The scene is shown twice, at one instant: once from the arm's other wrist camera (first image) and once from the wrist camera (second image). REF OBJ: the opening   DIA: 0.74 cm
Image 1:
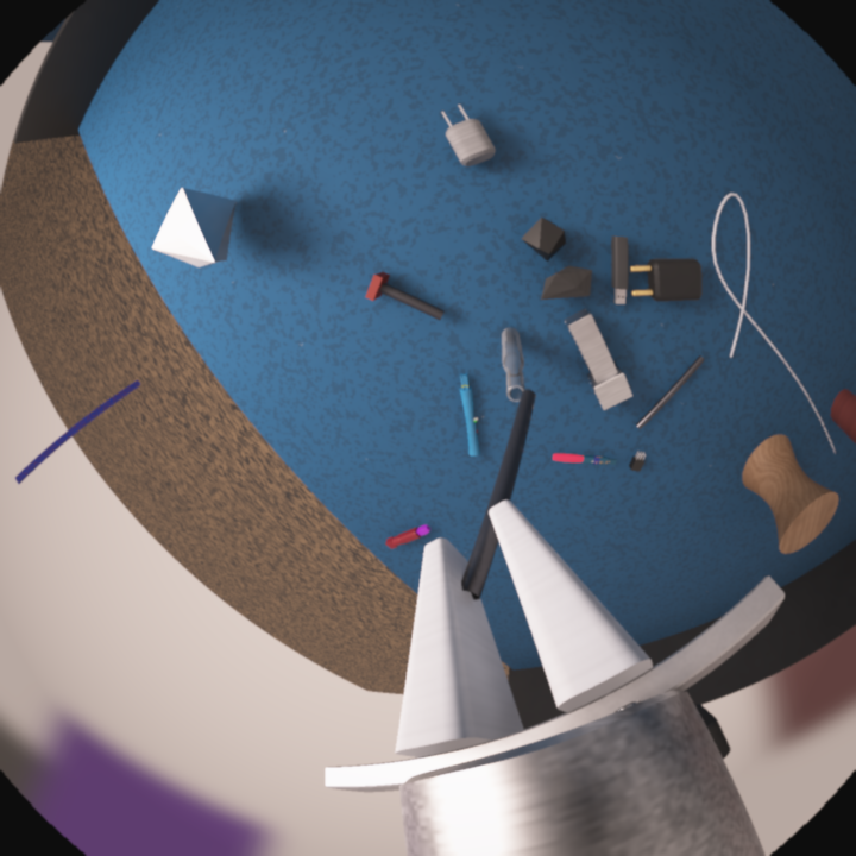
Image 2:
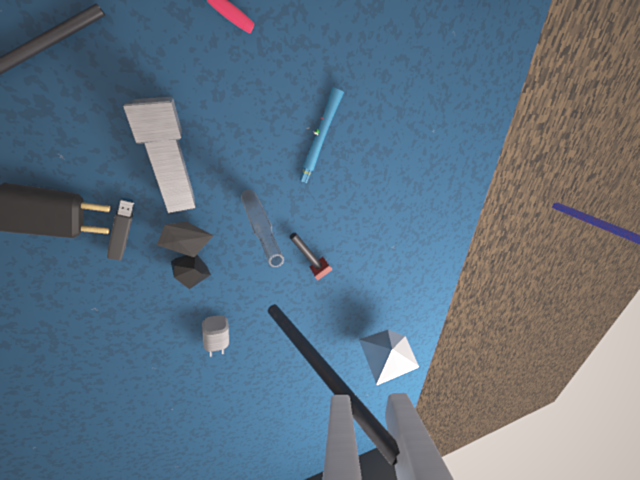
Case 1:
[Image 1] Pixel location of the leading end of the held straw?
(528, 395)

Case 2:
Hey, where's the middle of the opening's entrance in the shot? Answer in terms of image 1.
(516, 394)

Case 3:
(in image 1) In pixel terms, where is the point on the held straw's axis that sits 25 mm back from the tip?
(518, 433)

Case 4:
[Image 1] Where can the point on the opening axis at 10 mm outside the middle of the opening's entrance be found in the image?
(517, 402)

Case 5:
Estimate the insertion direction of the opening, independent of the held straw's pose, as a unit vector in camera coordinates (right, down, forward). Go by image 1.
[0.19, -0.53, 0.82]

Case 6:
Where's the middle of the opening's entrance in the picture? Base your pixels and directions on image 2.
(276, 260)

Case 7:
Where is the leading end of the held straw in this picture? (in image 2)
(272, 309)

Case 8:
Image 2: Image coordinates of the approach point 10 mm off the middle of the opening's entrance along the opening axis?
(280, 270)

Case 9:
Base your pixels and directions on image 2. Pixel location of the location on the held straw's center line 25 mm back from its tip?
(296, 337)

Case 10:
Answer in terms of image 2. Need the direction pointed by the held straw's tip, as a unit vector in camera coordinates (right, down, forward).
[-0.58, -0.39, 0.71]

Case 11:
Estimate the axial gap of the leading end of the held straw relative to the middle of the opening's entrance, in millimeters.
29.3

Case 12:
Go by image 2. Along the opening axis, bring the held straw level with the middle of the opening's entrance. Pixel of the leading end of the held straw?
(262, 277)

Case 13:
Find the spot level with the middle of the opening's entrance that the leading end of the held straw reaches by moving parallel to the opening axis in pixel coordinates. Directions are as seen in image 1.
(524, 369)

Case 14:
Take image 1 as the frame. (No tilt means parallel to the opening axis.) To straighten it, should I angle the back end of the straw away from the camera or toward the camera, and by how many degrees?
Toward the camera, 7.8 degrees

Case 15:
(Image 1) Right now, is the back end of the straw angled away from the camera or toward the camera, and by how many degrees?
Away from the camera, 7.8 degrees

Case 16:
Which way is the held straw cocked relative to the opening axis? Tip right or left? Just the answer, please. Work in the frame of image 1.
right

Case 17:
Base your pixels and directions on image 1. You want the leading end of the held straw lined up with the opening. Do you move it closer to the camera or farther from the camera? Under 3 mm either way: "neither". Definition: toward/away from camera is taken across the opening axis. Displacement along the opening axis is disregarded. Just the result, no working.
farther

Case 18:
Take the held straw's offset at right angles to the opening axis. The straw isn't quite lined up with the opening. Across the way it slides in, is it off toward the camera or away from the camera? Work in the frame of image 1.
toward

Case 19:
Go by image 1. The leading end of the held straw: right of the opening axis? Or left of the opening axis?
right

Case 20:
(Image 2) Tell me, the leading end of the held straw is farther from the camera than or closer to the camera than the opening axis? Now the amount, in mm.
8.2 mm farther
